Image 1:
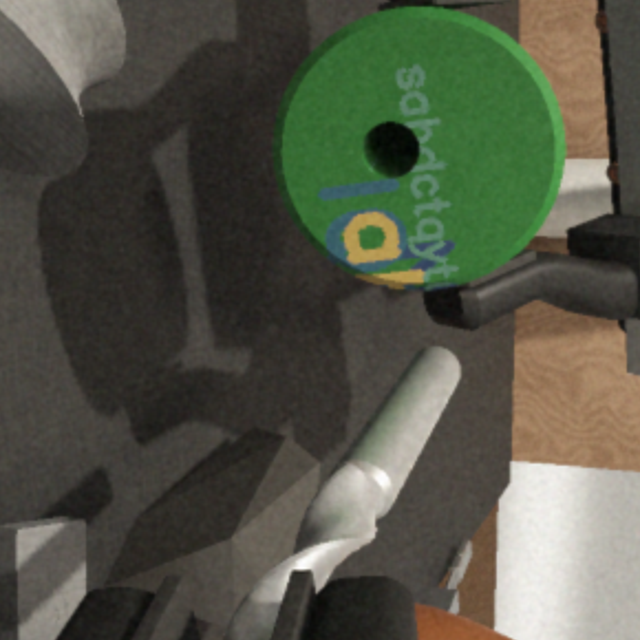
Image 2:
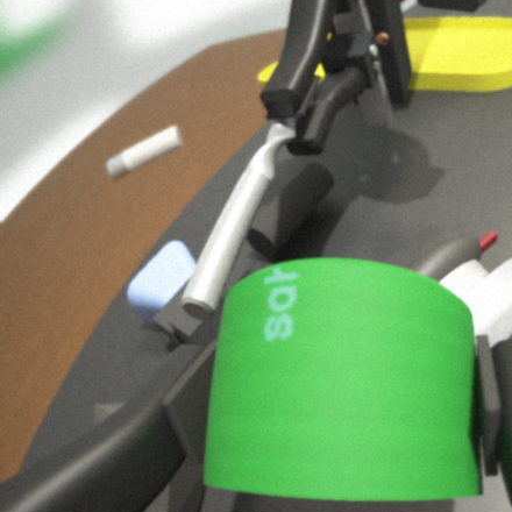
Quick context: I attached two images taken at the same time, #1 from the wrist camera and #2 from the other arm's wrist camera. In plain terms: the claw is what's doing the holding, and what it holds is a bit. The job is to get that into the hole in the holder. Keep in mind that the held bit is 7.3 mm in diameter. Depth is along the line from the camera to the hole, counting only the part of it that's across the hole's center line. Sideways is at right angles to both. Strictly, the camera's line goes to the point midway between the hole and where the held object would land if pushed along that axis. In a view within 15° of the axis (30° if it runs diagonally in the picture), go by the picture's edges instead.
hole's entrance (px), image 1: x=390, y=150
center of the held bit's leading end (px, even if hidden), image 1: x=436, y=368
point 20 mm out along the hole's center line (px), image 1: x=377, y=172
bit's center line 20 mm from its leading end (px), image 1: x=401, y=424
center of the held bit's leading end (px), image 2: x=196, y=311
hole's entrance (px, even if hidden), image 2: x=358, y=323
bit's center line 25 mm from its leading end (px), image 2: x=237, y=217
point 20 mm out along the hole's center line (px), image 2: x=366, y=225
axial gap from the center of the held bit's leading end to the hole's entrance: 2.0 mm
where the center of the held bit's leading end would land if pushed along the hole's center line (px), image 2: x=194, y=321
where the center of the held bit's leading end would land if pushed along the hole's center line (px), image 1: x=437, y=362
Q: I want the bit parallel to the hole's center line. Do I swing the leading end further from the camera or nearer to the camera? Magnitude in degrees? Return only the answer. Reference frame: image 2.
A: further, 9 degrees
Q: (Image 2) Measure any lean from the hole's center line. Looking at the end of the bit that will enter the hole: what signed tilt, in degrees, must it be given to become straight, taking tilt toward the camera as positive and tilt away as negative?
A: -9°
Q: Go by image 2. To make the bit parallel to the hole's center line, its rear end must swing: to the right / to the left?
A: left
